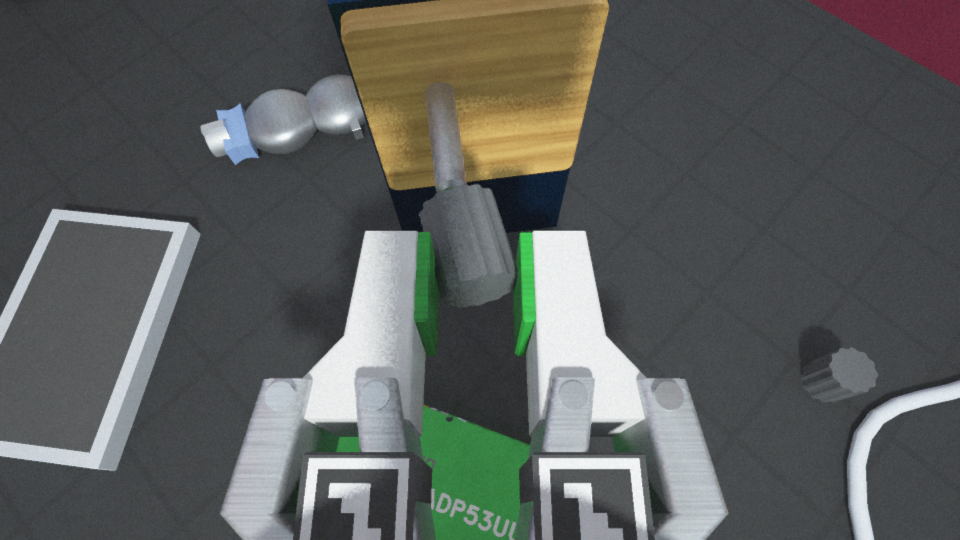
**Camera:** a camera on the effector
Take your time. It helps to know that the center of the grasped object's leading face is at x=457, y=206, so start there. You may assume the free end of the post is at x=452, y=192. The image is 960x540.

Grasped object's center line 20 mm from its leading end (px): x=481, y=290
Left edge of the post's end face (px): x=441, y=193
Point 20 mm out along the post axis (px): x=461, y=267
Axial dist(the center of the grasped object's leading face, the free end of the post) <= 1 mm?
No
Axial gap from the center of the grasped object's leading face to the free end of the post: 11 mm
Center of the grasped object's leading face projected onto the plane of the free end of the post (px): x=451, y=164
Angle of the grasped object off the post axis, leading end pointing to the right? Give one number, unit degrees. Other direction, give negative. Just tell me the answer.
-8
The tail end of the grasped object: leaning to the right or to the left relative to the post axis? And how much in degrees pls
Right, 8 deg
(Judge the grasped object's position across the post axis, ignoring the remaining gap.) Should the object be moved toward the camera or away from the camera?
away from the camera
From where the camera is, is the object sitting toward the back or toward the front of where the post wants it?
front
